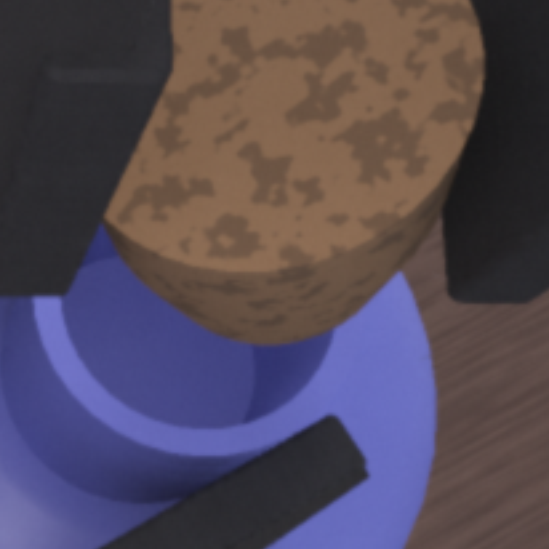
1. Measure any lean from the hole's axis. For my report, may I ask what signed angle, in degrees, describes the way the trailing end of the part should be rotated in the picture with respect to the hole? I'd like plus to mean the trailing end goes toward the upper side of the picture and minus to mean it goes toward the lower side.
-3°

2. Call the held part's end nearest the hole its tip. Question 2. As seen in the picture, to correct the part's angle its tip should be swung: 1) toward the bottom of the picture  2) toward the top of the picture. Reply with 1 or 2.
2

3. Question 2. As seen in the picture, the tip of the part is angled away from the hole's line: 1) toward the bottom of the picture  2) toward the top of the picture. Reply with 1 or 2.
1

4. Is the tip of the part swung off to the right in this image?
Yes.

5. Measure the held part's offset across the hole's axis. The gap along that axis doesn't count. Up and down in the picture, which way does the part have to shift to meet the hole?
Down

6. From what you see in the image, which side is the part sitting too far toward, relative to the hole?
The right
